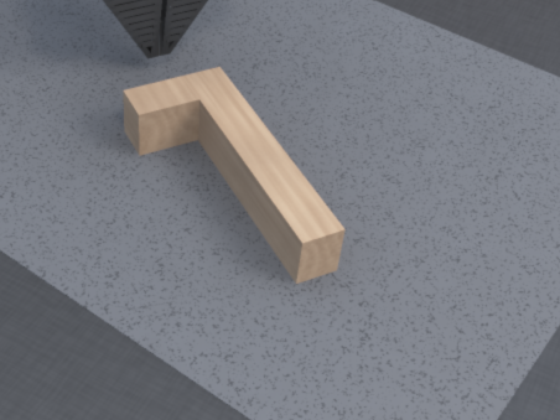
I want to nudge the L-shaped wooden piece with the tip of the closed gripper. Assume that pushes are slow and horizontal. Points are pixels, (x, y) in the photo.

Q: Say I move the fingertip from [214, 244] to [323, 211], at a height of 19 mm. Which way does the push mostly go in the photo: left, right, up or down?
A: right

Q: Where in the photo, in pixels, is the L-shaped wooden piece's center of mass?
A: [235, 156]

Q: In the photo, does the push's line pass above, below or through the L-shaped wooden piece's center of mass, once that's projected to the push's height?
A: Below it

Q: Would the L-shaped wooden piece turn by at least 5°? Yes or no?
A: Yes
